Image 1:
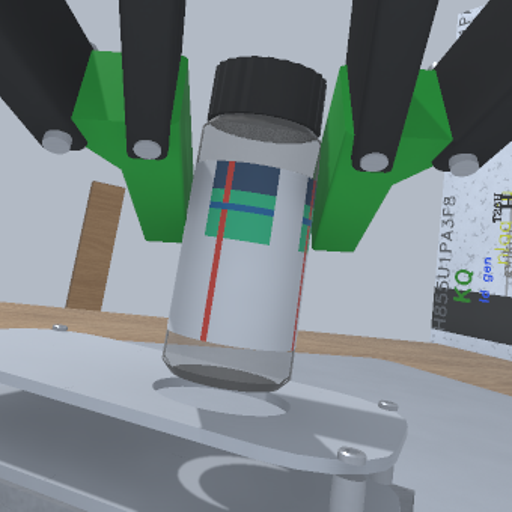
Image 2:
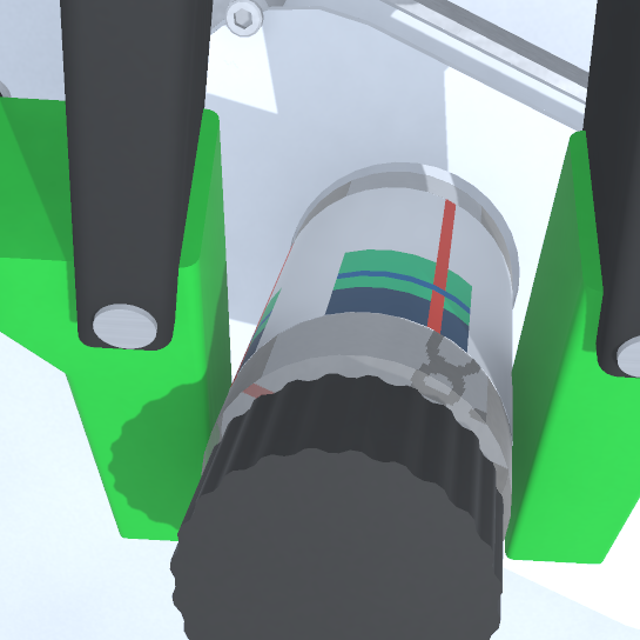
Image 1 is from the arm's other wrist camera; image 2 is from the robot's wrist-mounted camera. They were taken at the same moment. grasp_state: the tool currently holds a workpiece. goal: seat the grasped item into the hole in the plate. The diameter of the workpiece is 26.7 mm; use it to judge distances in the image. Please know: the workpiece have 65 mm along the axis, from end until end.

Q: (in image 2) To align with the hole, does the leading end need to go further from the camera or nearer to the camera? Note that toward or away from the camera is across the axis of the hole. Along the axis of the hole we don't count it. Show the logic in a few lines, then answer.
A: Image 2: leading end at (401, 272), hole at (402, 273)
Image 1: leading end at (224, 377), hole at (221, 394)
Let g be the gap along the axis, d the offset away from image 2's camera, and s the offset to the right in image 2
s ≈ -0.2 mm
In image 2 it looks -0.1 mm out along the axis: 0.38 g + 0.92 d = -0.1
In image 1 it looks 3.3 mm out along the axis: 0.98 g + 0.2 d + 0.02 s = 3.3
Solving: g = 3.7 mm, d = -1.6 mm
So: further
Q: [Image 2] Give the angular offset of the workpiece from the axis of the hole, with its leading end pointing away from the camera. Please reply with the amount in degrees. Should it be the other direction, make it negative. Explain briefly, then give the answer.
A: If it were straight, the workpiece would be seen about 22° from end-on
It's seen about 22° from end-on
Its tail end leans 22 - 22 = 0°
So: 0
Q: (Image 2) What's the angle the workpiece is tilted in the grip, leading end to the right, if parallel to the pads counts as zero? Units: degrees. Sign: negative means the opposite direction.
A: 6
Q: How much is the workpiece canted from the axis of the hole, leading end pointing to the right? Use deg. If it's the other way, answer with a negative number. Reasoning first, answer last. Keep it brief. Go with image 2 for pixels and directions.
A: Leading end at (401, 272)
50 mm back along its center line: (355, 491)
If it were straight, that would be at (355, 491)
The difference has a component of 0.0 px to the right
At about 11.66 px/mm, that's 0.0 / 11.66 = 0.0 mm
Its tail end leans asin(0.0 / 50) = 0° that way
So: 0
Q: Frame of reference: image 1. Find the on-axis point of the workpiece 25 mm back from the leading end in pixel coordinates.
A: (243, 254)
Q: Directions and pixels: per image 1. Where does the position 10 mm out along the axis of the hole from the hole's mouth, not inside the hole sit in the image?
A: (229, 344)
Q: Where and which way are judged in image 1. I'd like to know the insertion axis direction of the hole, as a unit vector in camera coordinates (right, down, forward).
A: [-0.16, 0.97, -0.20]
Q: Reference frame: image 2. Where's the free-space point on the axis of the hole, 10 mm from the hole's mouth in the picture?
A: (396, 306)
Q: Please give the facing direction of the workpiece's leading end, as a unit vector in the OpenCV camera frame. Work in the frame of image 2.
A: [0.12, -0.42, 0.90]
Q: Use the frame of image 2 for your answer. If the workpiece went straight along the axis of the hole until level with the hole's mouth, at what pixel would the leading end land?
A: (403, 261)
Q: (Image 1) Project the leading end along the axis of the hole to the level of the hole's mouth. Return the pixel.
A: (221, 396)
